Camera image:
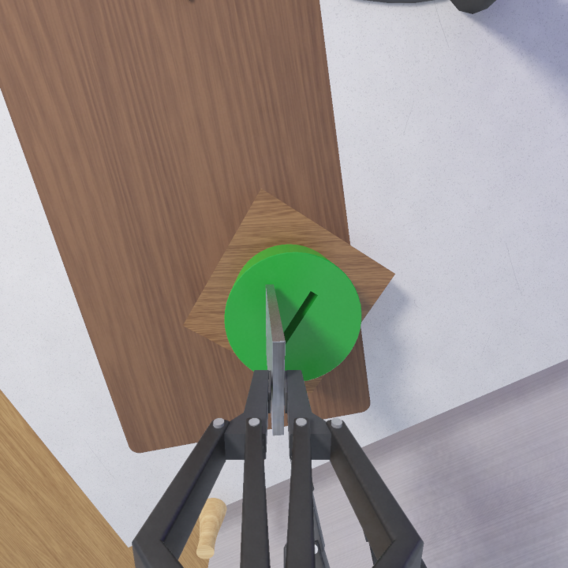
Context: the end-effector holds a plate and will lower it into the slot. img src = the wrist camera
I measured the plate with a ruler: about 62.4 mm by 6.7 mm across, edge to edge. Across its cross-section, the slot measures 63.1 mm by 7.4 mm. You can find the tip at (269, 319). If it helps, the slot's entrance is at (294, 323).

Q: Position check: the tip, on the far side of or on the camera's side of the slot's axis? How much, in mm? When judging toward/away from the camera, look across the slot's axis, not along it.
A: Camera's side, 8 mm
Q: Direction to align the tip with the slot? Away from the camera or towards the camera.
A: Away
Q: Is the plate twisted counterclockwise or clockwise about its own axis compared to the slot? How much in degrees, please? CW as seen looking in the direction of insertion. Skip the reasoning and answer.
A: Counterclockwise, 31 deg
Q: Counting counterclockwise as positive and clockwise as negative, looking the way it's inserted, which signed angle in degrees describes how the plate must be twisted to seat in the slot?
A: -31°
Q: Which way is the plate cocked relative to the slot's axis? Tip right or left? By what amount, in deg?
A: Left, 2 deg
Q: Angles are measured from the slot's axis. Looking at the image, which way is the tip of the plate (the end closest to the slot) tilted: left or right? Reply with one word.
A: left
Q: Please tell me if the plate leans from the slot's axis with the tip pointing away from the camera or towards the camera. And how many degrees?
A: Towards, 6 deg
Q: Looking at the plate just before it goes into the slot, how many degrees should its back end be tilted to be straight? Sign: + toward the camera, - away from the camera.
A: +6°
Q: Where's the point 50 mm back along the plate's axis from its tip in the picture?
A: (273, 350)
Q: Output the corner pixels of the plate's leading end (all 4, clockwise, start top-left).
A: (265, 284), (273, 284), (273, 351), (266, 351)
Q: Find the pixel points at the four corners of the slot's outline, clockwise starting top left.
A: (310, 290), (318, 295), (279, 354), (272, 350)
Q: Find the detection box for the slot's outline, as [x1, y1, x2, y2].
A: [272, 290, 318, 354]
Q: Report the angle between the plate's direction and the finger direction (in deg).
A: 7 deg
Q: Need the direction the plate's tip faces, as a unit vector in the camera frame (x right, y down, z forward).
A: [-0.08, -0.32, 0.94]
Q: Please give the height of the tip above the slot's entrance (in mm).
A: 3 mm
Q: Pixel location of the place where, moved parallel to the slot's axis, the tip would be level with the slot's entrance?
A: (269, 318)
